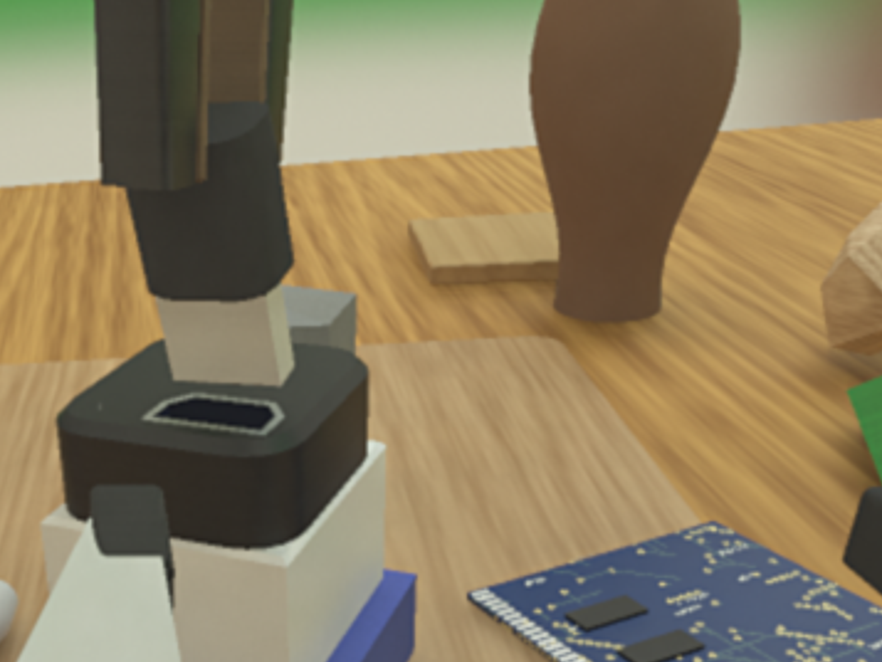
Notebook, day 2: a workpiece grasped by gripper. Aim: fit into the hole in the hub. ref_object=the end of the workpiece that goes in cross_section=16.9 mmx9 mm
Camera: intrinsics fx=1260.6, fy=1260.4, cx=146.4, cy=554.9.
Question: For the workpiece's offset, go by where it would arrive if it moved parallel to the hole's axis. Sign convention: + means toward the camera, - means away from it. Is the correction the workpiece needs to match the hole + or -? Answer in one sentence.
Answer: The correction is +.

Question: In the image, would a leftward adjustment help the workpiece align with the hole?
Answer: Yes

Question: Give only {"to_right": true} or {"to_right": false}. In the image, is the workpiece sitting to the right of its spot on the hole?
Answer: {"to_right": true}

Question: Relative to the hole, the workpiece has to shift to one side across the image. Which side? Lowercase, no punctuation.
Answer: left

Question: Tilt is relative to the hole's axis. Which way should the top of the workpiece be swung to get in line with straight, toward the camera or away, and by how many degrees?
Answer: Away from the camera, 9°

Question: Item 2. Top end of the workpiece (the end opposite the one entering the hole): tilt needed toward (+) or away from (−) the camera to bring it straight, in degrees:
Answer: -9°

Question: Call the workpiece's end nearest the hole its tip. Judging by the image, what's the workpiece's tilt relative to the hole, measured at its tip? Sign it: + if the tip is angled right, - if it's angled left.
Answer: 8°

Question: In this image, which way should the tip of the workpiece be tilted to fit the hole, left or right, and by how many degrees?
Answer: Left, 8 degrees
